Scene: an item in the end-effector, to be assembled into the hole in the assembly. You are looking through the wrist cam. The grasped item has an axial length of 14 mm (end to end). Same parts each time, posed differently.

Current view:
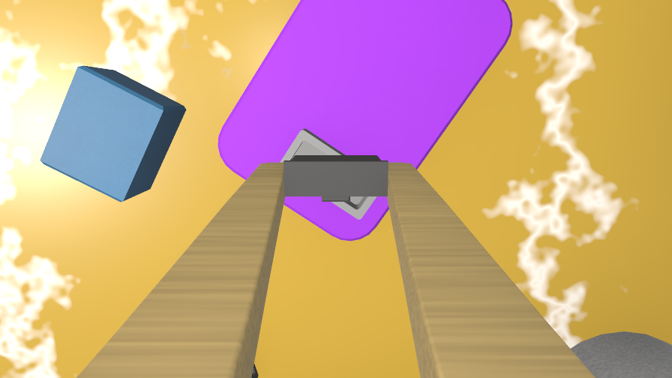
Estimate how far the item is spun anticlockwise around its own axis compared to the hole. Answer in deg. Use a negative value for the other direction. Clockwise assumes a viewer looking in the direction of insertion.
34

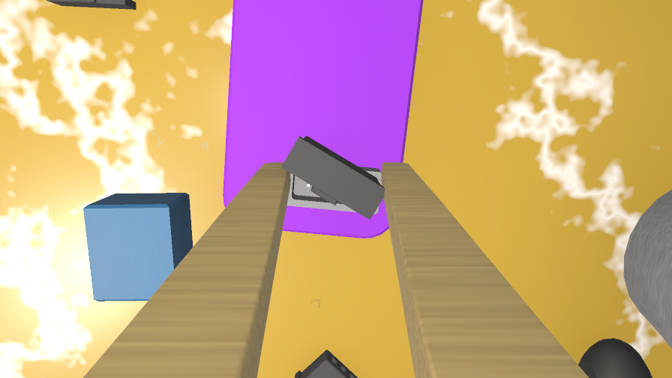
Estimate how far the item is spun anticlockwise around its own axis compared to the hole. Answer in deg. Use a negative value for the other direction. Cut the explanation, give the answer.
-26

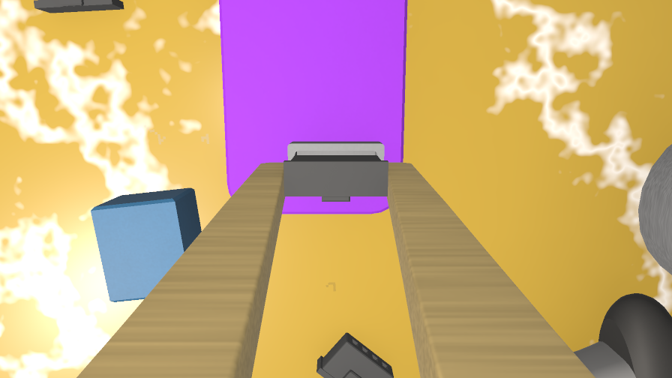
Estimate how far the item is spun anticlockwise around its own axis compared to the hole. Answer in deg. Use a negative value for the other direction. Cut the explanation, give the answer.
0

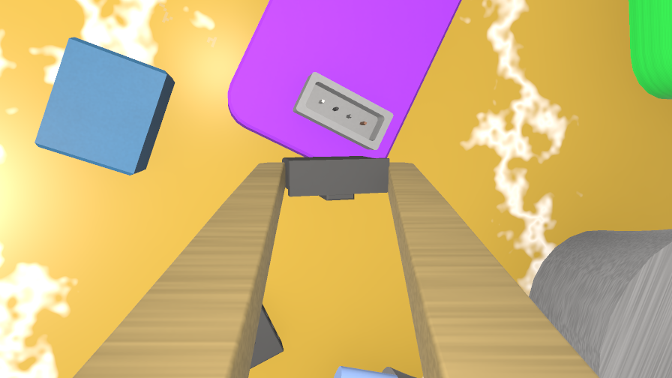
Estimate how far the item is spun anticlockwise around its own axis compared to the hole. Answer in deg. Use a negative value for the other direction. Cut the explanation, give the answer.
27

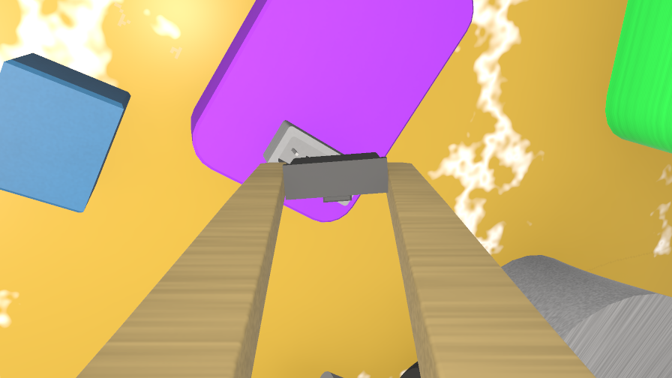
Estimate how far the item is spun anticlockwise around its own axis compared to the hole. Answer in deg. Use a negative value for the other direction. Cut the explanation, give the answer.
37

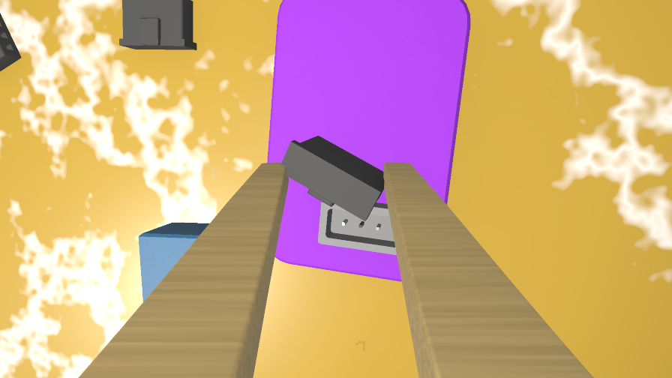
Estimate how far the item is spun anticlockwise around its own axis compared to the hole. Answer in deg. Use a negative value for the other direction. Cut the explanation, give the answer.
-22

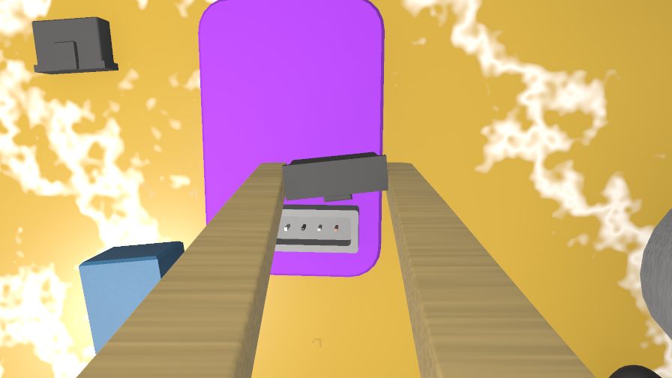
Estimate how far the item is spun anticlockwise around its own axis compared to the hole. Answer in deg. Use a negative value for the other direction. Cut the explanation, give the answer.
6

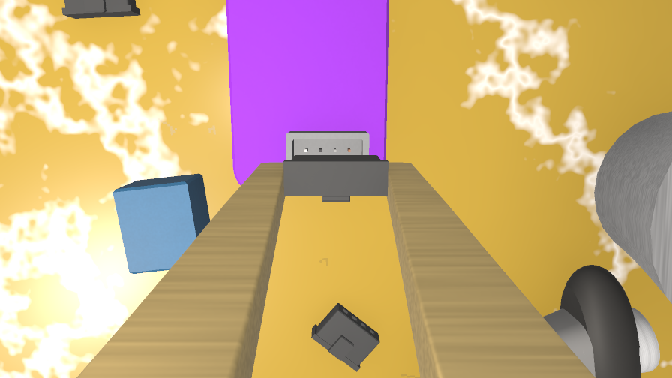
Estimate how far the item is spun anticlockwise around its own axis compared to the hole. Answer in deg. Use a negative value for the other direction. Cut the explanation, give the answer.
0
